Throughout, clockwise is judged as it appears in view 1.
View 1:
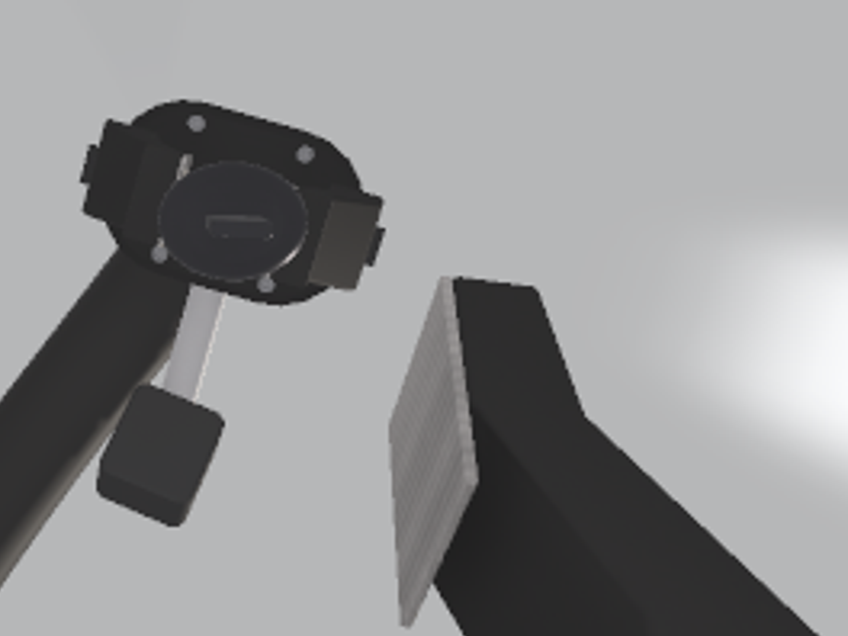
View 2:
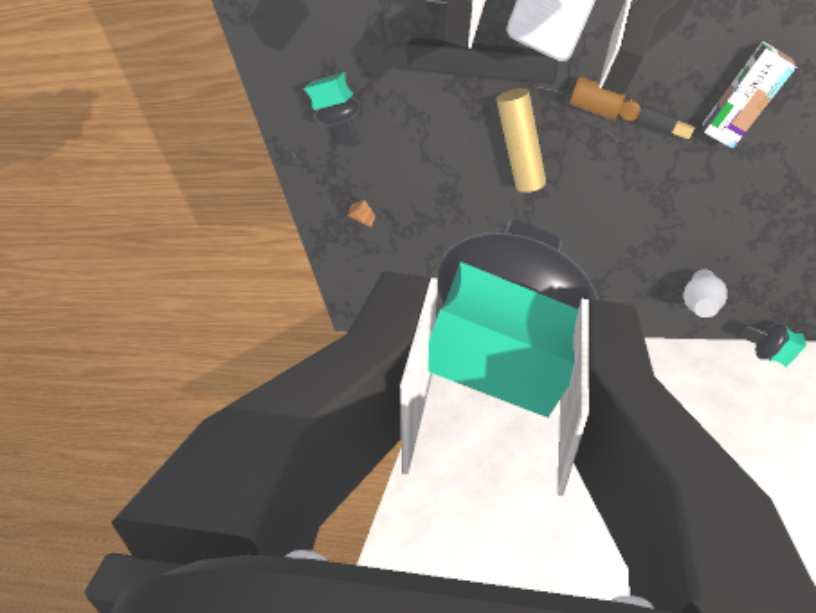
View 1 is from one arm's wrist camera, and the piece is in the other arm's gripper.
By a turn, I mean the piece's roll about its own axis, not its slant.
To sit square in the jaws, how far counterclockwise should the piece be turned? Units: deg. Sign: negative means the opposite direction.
-14

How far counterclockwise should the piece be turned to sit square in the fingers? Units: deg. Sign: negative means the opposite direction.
-14

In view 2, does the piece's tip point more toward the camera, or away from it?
Away
